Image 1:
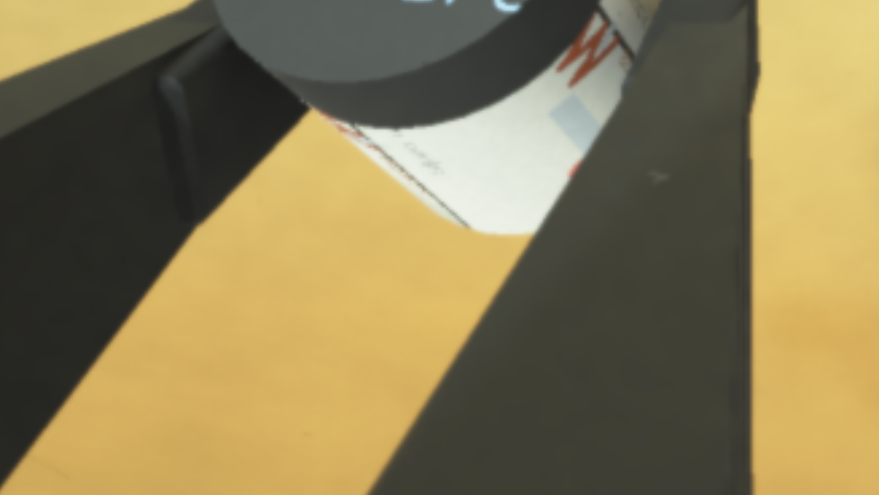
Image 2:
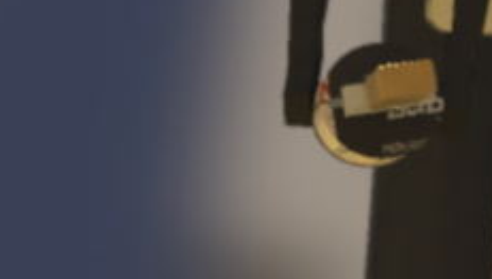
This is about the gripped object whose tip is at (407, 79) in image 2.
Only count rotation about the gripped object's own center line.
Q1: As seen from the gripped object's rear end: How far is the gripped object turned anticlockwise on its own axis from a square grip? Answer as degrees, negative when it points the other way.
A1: -13
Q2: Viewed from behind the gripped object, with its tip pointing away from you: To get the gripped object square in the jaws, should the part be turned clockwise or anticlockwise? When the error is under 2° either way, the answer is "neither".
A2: anticlockwise
